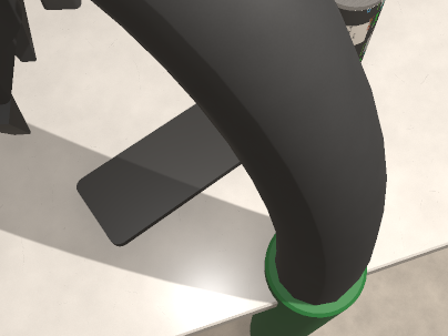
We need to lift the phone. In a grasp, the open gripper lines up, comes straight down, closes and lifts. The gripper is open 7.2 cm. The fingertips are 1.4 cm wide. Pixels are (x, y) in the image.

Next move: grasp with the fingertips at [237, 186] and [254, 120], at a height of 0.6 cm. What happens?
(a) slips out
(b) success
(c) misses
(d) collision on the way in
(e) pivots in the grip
a
